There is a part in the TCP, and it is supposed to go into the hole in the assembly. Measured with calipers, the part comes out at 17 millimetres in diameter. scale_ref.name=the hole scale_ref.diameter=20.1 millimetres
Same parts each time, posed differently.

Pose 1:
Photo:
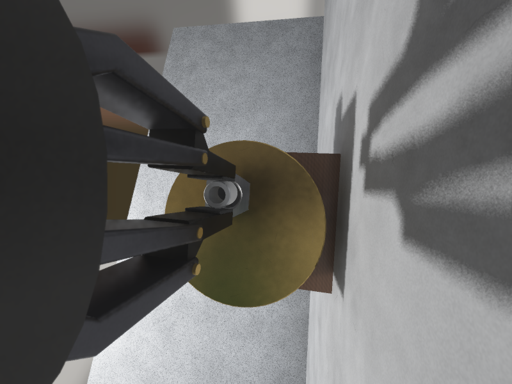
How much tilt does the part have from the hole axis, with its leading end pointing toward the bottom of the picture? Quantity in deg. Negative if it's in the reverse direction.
-5
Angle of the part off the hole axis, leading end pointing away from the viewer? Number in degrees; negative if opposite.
3
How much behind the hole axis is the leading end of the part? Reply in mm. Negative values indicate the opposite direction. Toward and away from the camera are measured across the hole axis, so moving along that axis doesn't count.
-4.9
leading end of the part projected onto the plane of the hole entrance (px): [233, 192]

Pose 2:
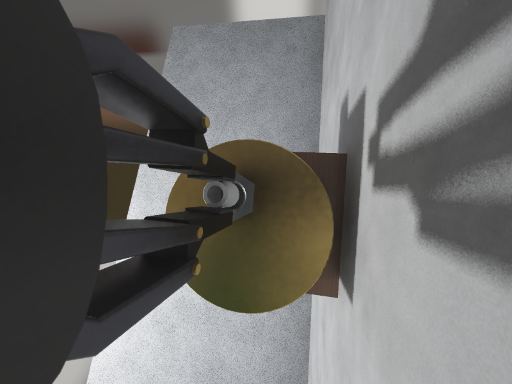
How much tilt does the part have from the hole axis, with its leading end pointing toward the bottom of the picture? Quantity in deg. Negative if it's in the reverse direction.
1
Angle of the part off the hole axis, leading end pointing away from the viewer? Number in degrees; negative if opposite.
-5
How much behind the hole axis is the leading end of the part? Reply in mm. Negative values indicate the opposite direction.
-1.9
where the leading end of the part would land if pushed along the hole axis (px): [232, 194]

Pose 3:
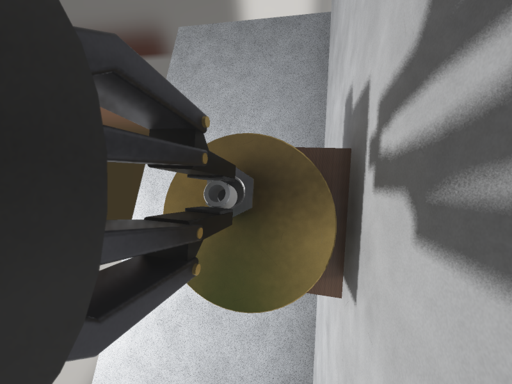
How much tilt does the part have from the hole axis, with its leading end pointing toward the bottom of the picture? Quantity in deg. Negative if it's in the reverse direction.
7
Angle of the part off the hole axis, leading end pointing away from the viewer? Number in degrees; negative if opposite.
5
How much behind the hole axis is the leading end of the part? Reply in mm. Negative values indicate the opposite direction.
0.2
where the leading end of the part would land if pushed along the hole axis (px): [228, 196]

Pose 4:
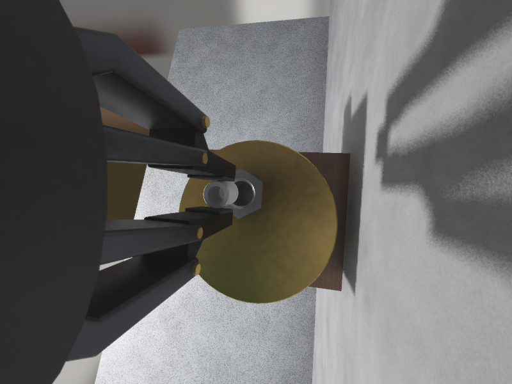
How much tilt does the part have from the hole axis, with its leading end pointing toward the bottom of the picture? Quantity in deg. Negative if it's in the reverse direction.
-5
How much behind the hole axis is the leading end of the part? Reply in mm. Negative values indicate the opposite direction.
2.6
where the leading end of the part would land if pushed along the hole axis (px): [236, 192]

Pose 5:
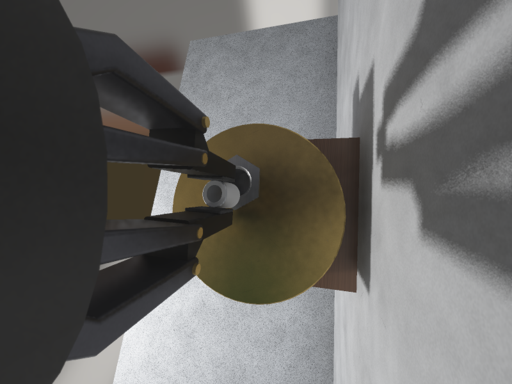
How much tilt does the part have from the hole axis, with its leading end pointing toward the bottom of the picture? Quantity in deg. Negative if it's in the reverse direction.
2
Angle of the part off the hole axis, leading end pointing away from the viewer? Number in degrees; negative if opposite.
-4
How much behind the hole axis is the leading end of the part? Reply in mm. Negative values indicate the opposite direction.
0.1
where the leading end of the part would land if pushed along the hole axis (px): [233, 195]
